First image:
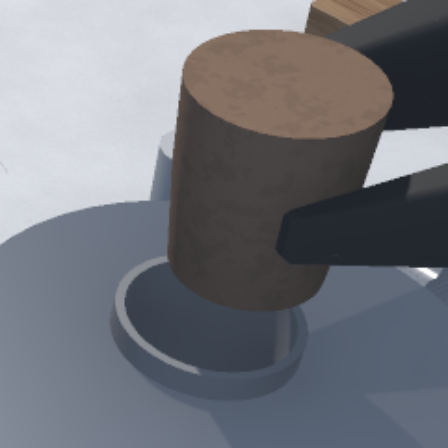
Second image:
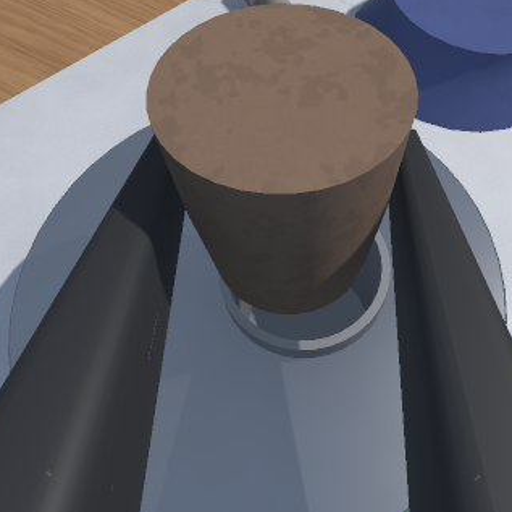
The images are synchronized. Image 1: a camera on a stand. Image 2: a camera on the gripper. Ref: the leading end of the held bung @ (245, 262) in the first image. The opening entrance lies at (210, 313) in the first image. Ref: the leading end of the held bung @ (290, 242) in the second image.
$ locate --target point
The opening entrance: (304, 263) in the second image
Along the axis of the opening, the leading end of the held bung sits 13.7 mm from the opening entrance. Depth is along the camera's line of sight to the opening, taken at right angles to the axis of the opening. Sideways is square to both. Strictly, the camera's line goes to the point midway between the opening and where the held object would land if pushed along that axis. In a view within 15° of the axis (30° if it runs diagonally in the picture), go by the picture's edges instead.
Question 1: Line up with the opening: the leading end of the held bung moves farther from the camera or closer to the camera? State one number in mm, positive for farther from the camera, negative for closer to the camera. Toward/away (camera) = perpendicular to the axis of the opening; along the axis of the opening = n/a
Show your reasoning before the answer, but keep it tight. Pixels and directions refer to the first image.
The first image: leading end at (245, 262), opening at (210, 313)
The second image: leading end at (290, 242), opening at (304, 263)
Let g be the gap along the axis, d the offset away from the first image's camera, and s the offset to the right in the first image
s ≈ 3.2 mm
In the first image it looks 10.6 mm out along the axis: 0.78 g + 0.62 d = 10.6
In the second image it looks 3.9 mm out along the axis: 0.43 g - 0.61 d - 0.67 s = 3.9
Solving: g = 13.8 mm, d = -0.2 mm
So: 0.2
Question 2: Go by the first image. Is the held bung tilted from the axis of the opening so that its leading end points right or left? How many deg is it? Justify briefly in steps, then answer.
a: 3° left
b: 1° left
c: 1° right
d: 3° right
Leading end at (245, 262)
30 mm back along its center line: (276, 122)
If it were straight, that would be at (287, 123)
The difference has a component of 10.4 px left
At about 6.26 px/mm, that's 10.4 / 6.26 = 1.7 mm
Its tail end leans asin(1.7 / 30) = 3° that way, so its leading end points right
So: d
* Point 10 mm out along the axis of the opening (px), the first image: (222, 272)
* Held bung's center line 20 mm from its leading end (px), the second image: (287, 174)
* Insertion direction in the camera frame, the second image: [0.00, 0.54, 0.84]
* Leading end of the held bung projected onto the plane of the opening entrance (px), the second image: (293, 274)
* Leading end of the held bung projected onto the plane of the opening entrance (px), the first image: (227, 319)
